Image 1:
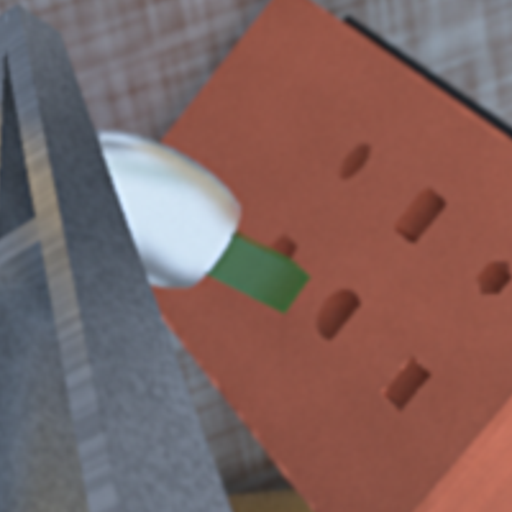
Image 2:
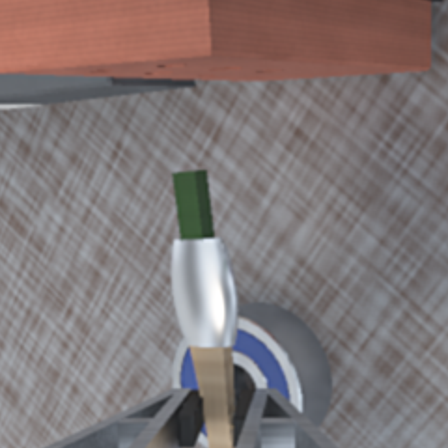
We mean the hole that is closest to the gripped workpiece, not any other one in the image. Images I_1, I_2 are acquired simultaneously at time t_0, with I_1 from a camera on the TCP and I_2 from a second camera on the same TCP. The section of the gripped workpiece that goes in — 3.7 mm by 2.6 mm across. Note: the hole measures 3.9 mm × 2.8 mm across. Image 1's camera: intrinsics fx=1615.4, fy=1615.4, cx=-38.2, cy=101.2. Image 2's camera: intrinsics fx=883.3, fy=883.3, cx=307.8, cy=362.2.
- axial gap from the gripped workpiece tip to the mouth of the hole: 12.7 mm
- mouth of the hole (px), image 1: (405, 383)
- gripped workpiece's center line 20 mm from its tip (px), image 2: (208, 322)
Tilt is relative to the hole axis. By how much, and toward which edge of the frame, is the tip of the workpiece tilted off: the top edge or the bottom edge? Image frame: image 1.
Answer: 4° toward the top edge
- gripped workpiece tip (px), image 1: (290, 288)
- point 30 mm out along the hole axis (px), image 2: (188, 307)
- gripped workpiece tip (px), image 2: (189, 171)
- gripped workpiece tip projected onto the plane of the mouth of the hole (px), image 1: (391, 352)
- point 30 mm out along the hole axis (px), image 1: (149, 220)
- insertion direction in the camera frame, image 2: [-0.03, -0.96, -0.27]
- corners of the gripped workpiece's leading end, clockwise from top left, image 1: (296, 261), (312, 276), (285, 314), (270, 299)
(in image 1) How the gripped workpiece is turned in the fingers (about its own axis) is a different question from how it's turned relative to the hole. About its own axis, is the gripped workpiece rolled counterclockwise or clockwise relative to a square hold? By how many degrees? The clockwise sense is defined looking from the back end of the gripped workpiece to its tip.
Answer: 32 degrees counterclockwise
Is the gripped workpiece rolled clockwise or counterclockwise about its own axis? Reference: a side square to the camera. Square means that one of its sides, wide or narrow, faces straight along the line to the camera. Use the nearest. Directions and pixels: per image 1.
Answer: clockwise
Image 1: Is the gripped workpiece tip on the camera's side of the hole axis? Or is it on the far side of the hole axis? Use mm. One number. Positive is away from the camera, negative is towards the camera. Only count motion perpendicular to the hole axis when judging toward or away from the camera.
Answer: 3.2
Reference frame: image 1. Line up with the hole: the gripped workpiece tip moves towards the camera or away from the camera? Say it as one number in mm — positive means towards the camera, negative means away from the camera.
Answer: 3.2
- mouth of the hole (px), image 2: (171, 65)
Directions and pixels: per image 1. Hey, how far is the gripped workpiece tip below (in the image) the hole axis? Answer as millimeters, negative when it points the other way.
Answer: -1.5
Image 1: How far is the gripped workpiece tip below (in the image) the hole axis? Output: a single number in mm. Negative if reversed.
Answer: -1.5
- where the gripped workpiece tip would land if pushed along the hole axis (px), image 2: (182, 67)
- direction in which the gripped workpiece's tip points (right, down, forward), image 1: [0.79, 0.42, 0.45]
